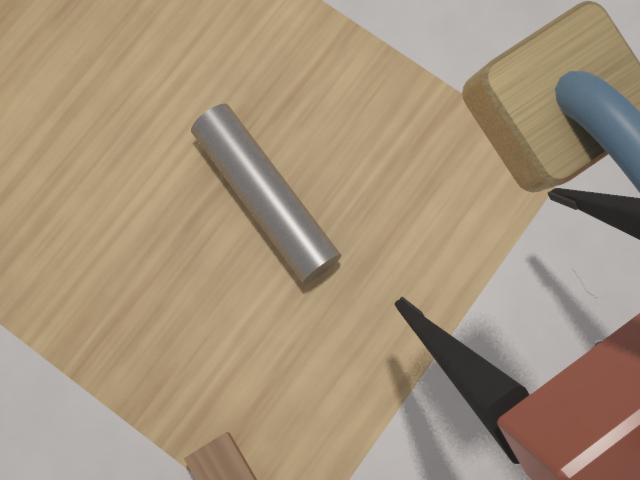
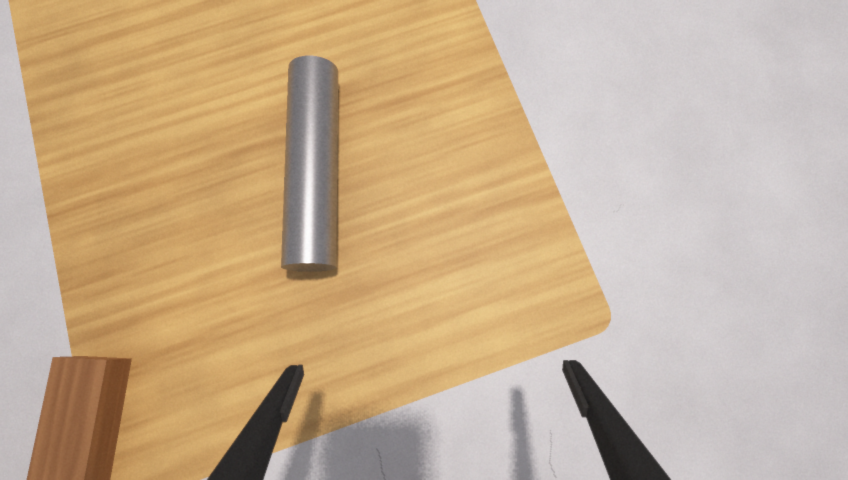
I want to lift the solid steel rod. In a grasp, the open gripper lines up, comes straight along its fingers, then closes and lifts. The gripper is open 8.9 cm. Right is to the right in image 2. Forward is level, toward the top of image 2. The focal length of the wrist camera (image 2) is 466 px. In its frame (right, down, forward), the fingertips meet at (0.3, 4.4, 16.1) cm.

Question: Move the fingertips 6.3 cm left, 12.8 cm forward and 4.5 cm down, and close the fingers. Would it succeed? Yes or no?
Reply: No
